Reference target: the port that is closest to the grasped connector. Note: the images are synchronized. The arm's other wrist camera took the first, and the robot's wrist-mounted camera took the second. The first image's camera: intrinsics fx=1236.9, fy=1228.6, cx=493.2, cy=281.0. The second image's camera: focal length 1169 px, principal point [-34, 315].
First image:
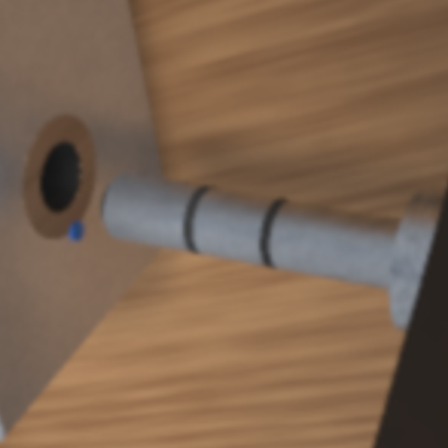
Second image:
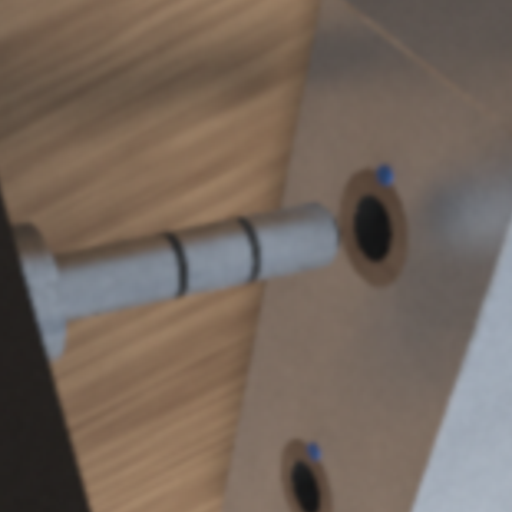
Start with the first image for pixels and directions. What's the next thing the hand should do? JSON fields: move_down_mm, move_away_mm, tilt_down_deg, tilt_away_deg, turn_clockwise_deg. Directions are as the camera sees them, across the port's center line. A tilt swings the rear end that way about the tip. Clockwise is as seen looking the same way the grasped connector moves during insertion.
{"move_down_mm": -1.6, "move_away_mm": 0.0, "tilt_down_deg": 0, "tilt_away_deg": 2, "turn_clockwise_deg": 0}

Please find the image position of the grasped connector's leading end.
[114, 203]

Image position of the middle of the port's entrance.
[61, 177]

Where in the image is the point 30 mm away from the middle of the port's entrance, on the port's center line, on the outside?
[360, 227]

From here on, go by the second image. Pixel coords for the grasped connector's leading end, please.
[327, 232]

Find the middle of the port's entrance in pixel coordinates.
[372, 228]

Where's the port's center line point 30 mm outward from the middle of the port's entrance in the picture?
[91, 277]

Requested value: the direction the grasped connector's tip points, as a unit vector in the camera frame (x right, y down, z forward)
[0.95, -0.20, 0.23]

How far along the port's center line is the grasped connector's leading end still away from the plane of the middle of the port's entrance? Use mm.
6 mm

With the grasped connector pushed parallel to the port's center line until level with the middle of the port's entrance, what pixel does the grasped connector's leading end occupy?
[380, 223]

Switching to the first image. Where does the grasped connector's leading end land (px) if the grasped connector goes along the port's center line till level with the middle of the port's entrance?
[58, 194]

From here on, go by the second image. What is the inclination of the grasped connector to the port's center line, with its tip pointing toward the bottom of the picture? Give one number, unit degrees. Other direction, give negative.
-2

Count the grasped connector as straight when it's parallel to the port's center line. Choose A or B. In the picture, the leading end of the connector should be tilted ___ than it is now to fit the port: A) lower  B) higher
A
